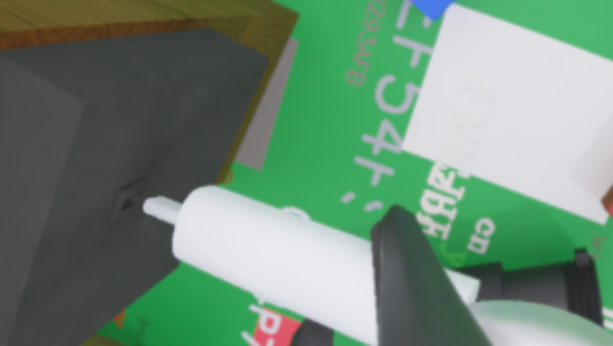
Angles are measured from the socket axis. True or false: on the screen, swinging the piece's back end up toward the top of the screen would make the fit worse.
True
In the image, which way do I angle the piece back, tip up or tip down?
Tip up
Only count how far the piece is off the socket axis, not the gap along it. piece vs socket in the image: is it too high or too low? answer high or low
high
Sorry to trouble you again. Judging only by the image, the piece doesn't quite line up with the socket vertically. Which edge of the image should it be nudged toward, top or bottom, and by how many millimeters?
Bottom, 2 mm
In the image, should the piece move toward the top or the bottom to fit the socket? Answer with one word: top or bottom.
bottom
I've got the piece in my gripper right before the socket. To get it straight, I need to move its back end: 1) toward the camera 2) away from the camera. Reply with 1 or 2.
2
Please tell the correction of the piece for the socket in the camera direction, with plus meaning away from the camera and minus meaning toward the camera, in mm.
-3 mm
